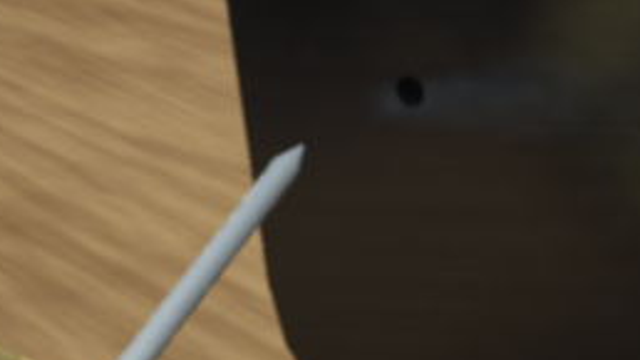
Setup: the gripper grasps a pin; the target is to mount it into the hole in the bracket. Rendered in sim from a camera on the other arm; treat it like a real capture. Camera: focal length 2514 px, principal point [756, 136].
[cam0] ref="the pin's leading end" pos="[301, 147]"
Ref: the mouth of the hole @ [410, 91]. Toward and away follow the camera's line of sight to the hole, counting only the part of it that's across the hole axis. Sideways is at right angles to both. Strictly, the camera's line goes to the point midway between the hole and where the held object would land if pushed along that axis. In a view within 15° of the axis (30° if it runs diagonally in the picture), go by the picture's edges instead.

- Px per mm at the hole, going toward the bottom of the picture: 12.8

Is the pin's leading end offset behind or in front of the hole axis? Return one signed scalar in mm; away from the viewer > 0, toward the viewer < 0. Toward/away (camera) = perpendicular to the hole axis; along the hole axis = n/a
7.6

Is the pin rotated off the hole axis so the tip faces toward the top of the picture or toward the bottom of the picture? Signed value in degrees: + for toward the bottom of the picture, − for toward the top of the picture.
-15

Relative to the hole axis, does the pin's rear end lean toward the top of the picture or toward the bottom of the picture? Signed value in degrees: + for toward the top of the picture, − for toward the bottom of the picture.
-15
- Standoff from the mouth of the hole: 5.6 mm
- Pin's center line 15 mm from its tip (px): [219, 253]
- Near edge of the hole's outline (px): [422, 85]
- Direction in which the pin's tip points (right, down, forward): [0.25, -0.51, 0.82]
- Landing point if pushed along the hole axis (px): [338, 127]
